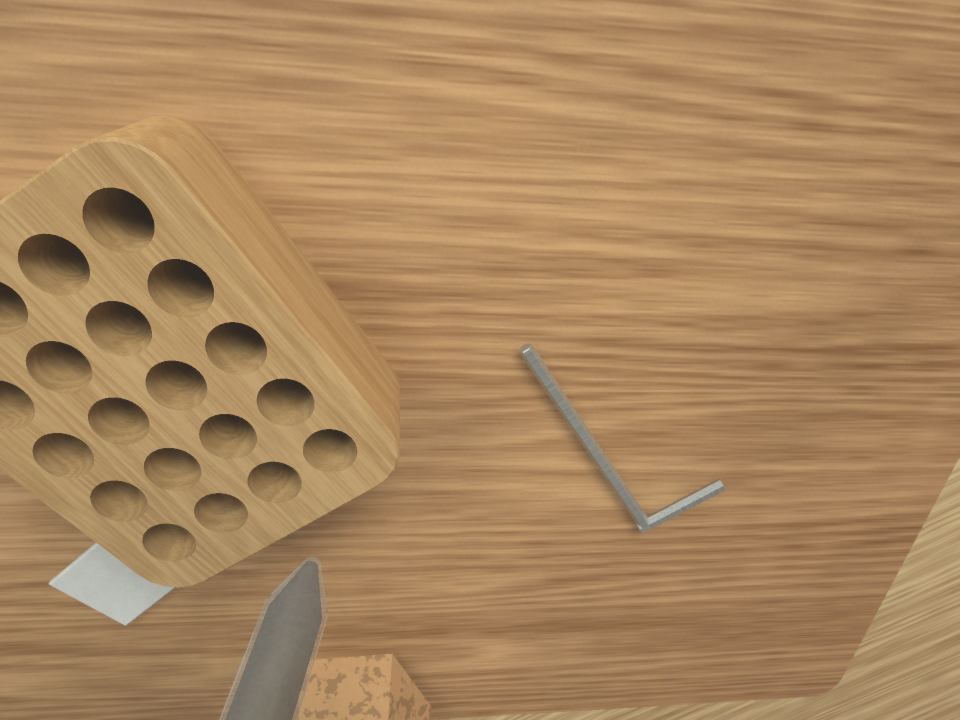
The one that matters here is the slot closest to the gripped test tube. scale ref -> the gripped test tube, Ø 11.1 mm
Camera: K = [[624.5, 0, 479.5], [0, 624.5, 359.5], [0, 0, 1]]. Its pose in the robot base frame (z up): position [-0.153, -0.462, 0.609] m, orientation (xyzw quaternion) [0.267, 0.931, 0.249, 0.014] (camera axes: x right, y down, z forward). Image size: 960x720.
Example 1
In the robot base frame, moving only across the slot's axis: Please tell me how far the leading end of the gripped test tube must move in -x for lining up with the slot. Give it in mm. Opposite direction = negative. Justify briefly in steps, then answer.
Move right ≈ -0.3 mm, along [-0.71, 0.70, 0.00]
Move away from the camera ≈ 0.7 mm, along [0.70, 0.71, 0.00]
x: -0.3 × -0.71 + 0.7 × 0.7 = 0.7 mm
Final answer: -0.7
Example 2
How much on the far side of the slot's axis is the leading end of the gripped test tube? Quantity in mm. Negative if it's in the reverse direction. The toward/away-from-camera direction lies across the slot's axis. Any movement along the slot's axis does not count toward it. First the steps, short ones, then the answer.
Leading end at (312, 561), slot at (330, 451)
Gap along the axis ≈ 35.4 mm
Pushed straight in, it lands at (331, 449)
Its miss has a component of 2.3 px toward the camera
Scale that way ≈ 3.43 px/mm
Offset = 2.3 / 3.43 = 0.7 mm
Final answer: -0.7
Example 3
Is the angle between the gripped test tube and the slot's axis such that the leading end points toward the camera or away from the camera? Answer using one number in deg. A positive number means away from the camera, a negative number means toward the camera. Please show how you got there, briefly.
If it were straight, the gripped test tube would be seen about 46° from end-on
It's seen about 56° from end-on
Its tail end leans 56 - 46 = 10° away from the camera, so its leading end points toward the camera
Final answer: -10
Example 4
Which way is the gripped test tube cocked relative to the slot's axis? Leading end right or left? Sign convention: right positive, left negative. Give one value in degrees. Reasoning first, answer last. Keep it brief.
Leading end at (312, 561)
20 mm back along its center line: (277, 665)
If it were straight, that would be at (297, 655)
The difference has a component of 17.8 px left
At about 6.4 px/mm, that's 17.8 / 6.4 = 2.8 mm
Its tail end leans asin(2.8 / 20) = 8° that way, so its leading end points right
Final answer: 8
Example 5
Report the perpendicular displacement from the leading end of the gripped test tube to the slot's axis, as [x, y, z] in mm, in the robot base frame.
[0.7, 0.3, 0.0]
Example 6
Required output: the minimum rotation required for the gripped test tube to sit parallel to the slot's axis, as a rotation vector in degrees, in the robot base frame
[1, -13, 0]
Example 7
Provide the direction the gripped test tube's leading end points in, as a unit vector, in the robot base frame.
[-0.22, -0.02, -0.98]
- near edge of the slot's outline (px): (333, 429)
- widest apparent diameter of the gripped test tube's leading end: 15 px
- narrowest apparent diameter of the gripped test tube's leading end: 9 px
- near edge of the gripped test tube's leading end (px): (313, 556)
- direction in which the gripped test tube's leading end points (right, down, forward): [0.07, -0.58, 0.81]
